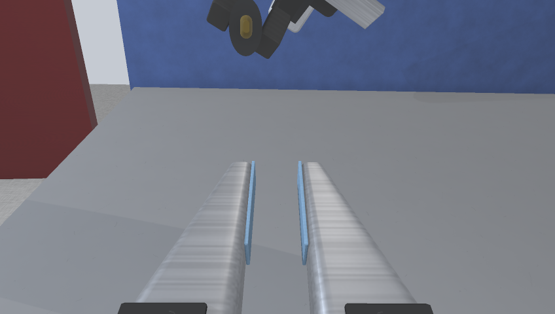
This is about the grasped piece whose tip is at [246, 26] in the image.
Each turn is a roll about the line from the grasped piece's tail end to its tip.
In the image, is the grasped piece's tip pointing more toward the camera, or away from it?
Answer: toward

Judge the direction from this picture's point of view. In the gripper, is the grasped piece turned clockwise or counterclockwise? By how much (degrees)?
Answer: counterclockwise, 29°

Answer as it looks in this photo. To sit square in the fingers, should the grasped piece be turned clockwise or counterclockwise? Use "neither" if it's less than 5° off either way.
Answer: clockwise

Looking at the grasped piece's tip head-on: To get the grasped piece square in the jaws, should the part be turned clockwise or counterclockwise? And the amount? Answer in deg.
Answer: clockwise, 29°

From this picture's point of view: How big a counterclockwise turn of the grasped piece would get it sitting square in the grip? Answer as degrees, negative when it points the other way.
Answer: -29
